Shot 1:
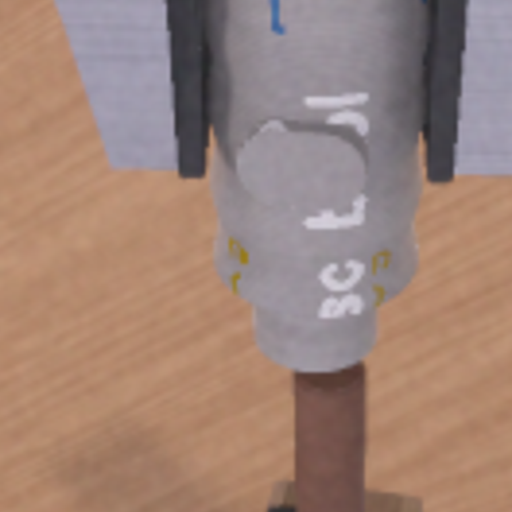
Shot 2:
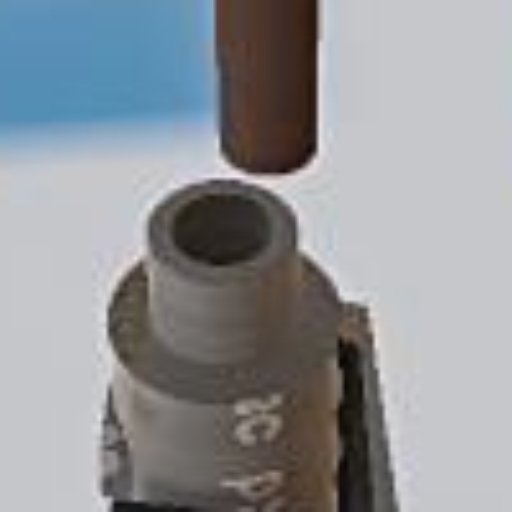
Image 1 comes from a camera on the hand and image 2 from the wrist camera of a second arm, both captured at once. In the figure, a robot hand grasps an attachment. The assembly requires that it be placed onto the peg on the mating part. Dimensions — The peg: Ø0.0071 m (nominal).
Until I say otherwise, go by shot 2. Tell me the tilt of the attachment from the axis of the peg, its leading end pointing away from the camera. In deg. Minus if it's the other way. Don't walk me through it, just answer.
-1
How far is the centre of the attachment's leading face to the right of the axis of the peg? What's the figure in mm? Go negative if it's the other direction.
-3.6
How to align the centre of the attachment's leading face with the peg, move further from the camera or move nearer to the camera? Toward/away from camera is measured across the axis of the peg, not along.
further
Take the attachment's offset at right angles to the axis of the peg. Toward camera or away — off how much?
0.6 mm toward the camera.
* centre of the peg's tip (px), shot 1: (330, 368)
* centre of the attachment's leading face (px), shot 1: (315, 333)
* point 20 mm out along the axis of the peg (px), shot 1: (330, 197)
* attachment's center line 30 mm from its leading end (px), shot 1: (317, 44)
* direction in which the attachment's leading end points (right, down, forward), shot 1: [-0.06, 0.74, 0.67]
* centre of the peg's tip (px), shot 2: (268, 149)
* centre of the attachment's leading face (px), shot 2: (221, 228)
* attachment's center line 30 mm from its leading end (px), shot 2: (230, 485)
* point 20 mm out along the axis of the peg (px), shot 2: (272, 340)
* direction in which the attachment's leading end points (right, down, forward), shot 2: [0.03, -0.73, -0.69]
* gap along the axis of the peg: 7.2 mm
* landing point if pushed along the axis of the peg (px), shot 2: (219, 156)
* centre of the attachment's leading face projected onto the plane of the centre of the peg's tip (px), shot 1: (316, 392)
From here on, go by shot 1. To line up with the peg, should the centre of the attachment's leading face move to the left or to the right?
right
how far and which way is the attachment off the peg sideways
1.3 mm left
